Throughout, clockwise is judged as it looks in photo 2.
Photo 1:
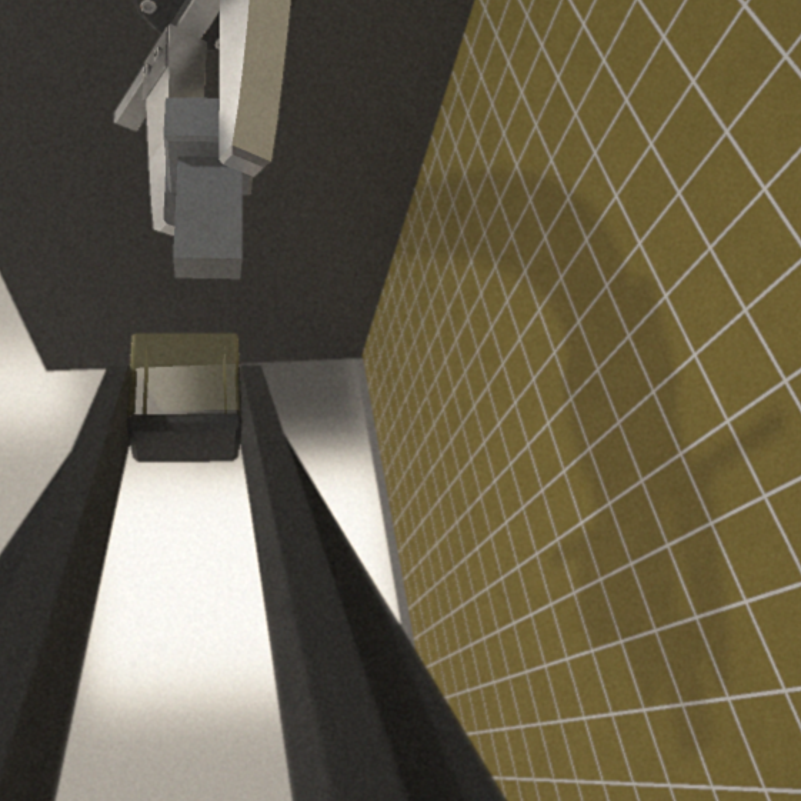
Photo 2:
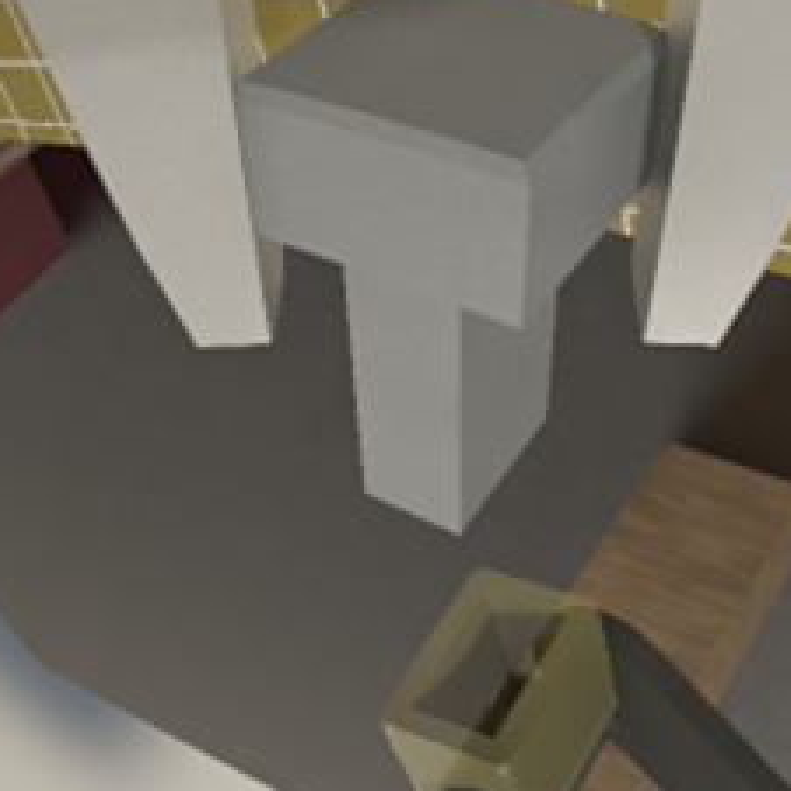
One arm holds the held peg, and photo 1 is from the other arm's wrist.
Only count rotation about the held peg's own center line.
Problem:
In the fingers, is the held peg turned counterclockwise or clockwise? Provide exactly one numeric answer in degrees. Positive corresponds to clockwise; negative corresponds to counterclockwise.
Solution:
30.4

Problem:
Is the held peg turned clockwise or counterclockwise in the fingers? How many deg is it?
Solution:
Clockwise, 30.4 degrees
